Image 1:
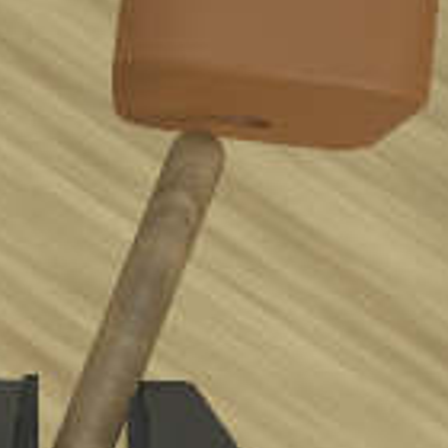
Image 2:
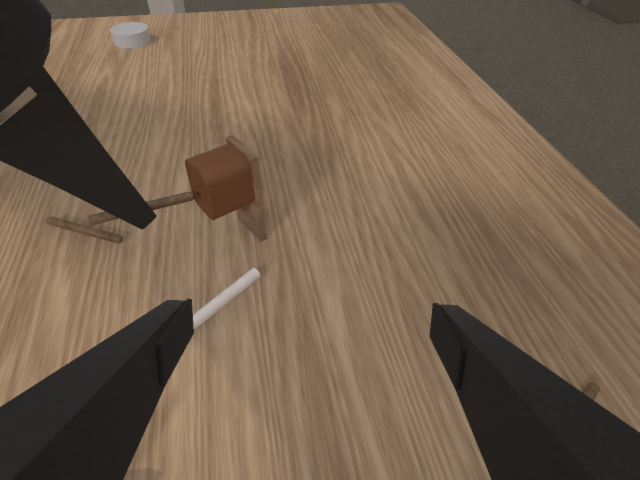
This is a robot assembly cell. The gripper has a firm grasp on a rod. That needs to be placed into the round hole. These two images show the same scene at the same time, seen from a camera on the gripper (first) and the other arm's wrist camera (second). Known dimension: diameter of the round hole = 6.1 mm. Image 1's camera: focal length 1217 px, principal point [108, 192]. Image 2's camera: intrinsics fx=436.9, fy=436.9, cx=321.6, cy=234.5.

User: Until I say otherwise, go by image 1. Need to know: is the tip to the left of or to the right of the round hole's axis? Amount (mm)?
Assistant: left, 3.0 mm

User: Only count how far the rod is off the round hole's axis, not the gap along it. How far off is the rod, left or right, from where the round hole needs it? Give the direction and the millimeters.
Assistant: 3.0 mm left

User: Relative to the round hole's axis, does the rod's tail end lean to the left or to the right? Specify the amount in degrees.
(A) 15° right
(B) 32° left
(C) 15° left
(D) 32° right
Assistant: C

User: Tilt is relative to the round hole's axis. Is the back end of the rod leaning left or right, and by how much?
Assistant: Left, 15°
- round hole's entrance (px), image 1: [240, 121]
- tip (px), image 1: [206, 132]
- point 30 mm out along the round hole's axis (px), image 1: [204, 441]
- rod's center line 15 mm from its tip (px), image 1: [149, 279]
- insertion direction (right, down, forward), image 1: [0.12, -0.99, 0.11]
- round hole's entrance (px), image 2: [199, 196]
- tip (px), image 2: [194, 194]
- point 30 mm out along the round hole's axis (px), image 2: [147, 218]
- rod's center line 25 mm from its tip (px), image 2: [148, 206]
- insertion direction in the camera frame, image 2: [0.78, -0.42, 0.45]
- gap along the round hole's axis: 1.4 mm
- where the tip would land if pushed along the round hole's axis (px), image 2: [197, 194]
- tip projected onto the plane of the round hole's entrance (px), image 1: [208, 117]

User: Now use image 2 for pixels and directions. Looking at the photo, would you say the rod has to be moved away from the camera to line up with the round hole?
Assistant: No

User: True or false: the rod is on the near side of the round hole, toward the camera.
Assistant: False
